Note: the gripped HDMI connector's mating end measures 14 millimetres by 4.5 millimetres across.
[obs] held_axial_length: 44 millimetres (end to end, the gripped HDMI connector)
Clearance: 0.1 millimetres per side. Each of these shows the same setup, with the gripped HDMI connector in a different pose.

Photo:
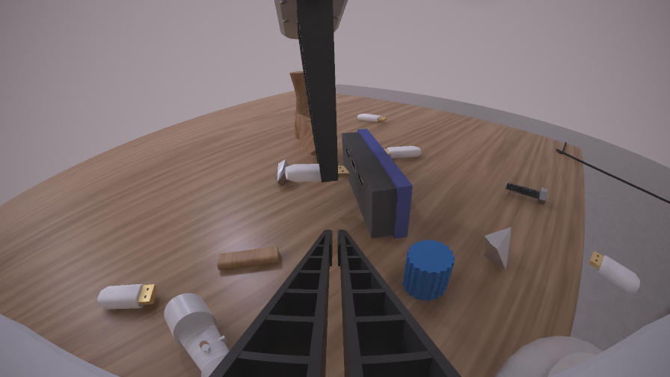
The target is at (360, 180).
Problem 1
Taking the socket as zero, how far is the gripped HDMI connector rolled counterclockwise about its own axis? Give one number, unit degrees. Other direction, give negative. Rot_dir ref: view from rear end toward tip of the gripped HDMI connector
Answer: +1
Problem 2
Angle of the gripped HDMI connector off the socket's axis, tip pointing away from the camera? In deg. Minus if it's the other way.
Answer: +12
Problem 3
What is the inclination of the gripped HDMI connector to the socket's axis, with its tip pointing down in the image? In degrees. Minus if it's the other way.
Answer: +5

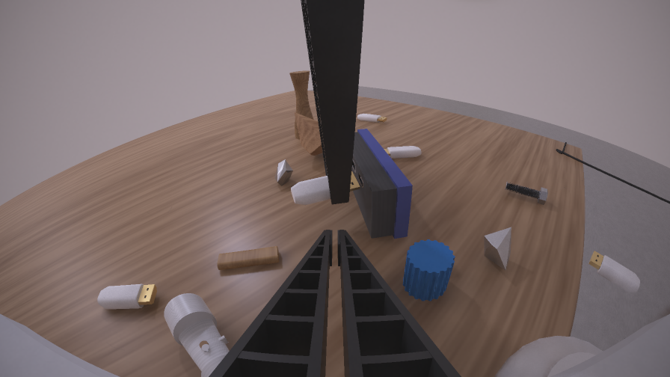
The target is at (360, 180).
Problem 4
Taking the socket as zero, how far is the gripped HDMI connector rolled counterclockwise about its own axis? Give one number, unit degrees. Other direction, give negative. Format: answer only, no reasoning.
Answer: -24
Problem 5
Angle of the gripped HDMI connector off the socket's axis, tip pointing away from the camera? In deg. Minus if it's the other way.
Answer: +11
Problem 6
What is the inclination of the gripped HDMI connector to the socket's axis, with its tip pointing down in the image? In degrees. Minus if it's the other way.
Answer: -6

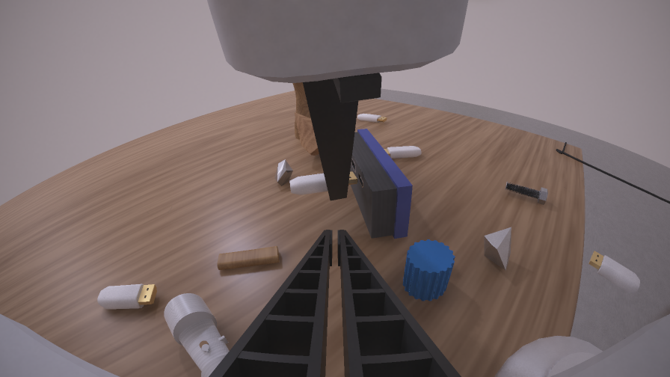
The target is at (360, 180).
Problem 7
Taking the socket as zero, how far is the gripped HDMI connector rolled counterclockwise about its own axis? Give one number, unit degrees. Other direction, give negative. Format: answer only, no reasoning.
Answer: +6
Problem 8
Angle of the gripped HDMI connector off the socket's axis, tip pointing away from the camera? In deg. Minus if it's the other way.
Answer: +2
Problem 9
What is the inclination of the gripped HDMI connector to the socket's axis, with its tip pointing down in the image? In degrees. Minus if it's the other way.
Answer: -1
